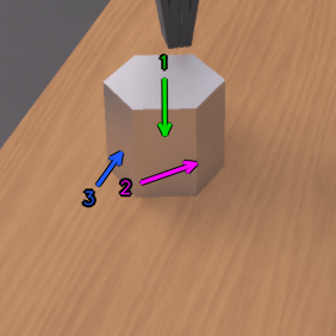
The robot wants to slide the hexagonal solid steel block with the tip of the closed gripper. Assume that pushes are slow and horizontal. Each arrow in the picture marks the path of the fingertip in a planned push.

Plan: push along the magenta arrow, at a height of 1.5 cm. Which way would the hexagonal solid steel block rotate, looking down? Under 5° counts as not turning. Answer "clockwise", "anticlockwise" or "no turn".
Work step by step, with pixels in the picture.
The push goes from [142, 182] to [195, 163].
In the picture, it goes mostly right.
The center of mass is at [165, 124]. Projected to the push's height, it's at [165, 135].
The push's line passes below the center of mass.
Pushing right, below the center of mass, turns it counterclockwise.
Answer: anticlockwise
